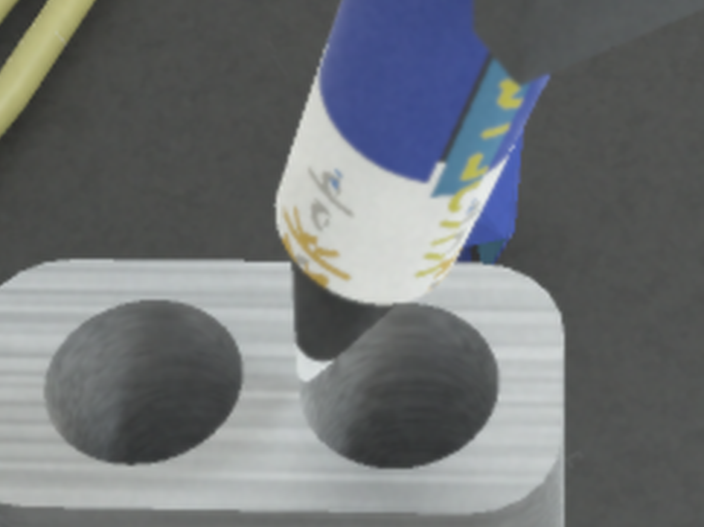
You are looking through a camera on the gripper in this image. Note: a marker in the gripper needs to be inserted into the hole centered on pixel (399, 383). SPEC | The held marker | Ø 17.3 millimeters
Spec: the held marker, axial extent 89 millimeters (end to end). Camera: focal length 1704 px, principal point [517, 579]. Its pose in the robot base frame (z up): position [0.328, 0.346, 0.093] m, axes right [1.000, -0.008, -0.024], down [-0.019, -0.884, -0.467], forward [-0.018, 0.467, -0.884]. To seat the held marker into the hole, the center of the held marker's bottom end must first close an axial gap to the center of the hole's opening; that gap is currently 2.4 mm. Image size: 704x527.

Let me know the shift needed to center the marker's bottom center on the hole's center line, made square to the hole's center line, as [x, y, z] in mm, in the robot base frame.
[9.8, 0.1, 0.0]
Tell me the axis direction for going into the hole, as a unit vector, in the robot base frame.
[0.00, 0.00, -1.00]
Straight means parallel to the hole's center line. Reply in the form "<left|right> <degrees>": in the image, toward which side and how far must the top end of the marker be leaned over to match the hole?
left 19
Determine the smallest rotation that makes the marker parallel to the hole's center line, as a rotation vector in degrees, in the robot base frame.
[-3, -20, 0]
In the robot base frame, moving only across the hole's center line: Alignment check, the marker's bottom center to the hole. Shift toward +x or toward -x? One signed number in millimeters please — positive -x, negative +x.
-9.8
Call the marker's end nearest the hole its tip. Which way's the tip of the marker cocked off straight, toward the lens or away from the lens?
Away
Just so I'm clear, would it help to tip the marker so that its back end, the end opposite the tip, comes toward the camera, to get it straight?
No
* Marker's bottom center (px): [305, 373]
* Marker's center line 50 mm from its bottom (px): [433, 66]
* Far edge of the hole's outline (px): [382, 304]
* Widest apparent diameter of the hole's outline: 200 px
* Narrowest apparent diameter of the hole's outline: 165 px
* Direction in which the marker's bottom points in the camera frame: [-0.31, 0.39, 0.86]
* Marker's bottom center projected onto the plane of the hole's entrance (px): [308, 386]
